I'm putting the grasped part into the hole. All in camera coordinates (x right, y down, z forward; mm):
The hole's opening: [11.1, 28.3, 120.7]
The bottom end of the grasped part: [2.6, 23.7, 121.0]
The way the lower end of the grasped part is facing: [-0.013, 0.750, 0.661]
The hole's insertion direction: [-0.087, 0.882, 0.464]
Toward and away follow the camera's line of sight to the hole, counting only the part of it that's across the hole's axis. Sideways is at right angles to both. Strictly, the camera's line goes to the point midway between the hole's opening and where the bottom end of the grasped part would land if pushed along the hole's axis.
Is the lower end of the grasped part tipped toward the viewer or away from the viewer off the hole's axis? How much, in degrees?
Away, 14 degrees

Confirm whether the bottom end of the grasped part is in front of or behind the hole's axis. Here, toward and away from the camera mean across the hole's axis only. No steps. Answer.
Behind

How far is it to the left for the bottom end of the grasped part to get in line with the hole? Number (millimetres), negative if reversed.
-9.1

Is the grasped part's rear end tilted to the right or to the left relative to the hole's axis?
Left
